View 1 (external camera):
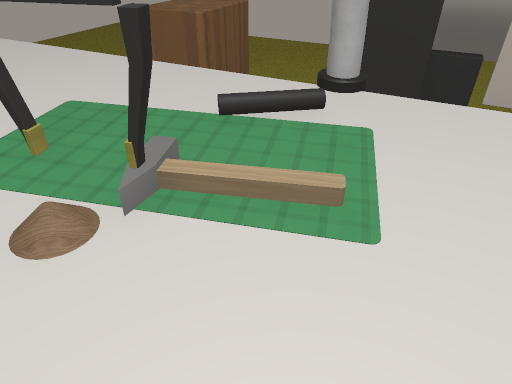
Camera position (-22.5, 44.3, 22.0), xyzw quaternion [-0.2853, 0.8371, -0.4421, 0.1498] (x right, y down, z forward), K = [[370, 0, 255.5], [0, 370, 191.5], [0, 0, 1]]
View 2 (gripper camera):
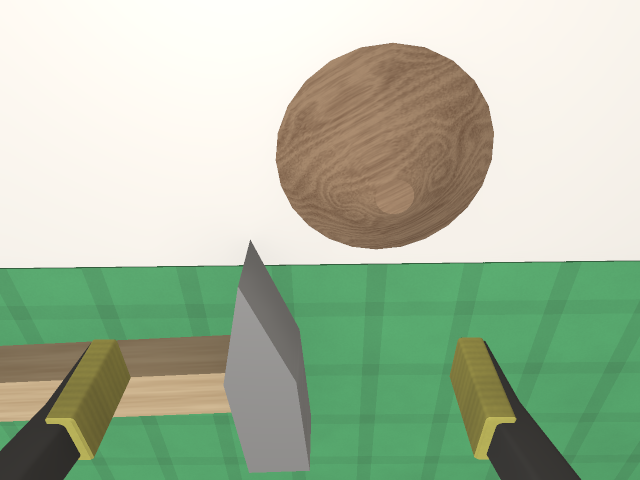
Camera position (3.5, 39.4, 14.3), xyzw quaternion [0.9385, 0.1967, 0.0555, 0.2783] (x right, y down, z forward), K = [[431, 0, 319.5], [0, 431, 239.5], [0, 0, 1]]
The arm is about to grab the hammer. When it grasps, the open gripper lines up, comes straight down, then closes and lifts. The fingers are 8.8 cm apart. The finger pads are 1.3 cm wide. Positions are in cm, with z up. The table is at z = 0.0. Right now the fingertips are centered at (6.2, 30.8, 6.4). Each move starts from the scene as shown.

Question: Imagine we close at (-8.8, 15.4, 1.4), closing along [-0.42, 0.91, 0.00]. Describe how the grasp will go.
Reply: It slips out of the fingers as they lift.

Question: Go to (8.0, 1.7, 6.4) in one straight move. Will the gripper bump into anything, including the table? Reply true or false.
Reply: false

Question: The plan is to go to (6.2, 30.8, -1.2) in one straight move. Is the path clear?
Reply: No.

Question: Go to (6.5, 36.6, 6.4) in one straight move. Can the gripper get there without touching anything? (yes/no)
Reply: yes
